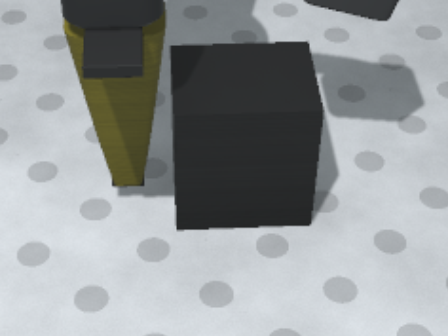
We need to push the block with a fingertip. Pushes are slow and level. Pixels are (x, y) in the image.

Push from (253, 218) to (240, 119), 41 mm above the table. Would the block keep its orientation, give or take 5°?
Yes.
